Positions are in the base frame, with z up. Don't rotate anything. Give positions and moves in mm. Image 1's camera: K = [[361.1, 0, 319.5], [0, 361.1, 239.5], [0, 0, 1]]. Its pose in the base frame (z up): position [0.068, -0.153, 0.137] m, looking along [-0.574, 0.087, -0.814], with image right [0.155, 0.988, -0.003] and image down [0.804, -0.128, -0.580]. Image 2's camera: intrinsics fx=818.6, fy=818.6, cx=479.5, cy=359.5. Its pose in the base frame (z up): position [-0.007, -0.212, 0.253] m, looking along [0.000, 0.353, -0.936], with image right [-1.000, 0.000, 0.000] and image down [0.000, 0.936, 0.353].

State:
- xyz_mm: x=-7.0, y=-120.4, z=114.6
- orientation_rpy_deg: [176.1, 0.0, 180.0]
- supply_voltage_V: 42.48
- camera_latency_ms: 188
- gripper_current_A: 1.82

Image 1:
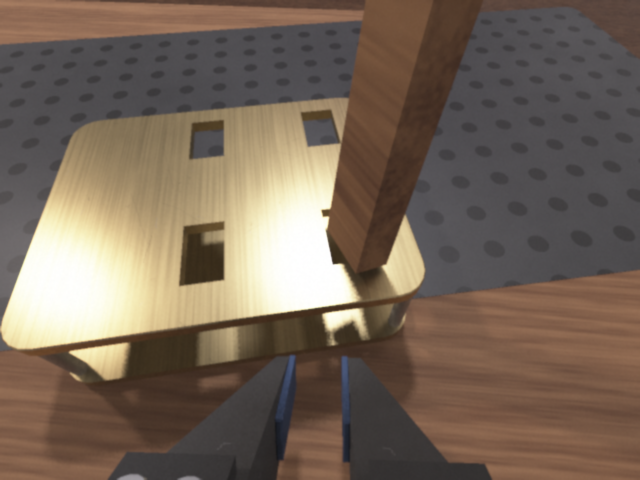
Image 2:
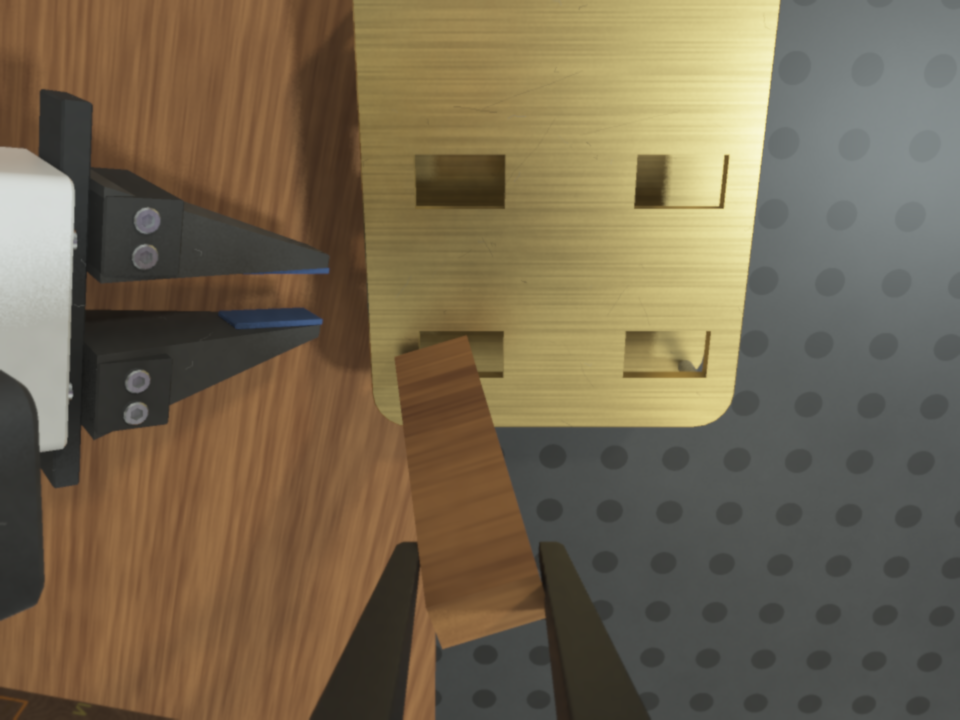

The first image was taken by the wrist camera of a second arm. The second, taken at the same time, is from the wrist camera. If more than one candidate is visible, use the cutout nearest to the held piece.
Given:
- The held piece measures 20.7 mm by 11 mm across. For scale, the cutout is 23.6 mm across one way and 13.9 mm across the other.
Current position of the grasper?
x=-7.0, y=-120.4, z=114.6
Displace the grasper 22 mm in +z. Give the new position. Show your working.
Now at x=-7.0, y=-120.4, z=114.6
Move by x=0.0, y=0.0, z=22.0
x: -7.0 + 0.0 = -7.0
y: -120.4 + 0.0 = -120.4
z: 114.6 + 22.0 = 136.6
Answer: x=-7.0, y=-120.4, z=136.6
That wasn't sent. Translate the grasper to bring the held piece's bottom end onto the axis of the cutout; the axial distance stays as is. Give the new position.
x=-14.0, y=-121.9, z=114.6
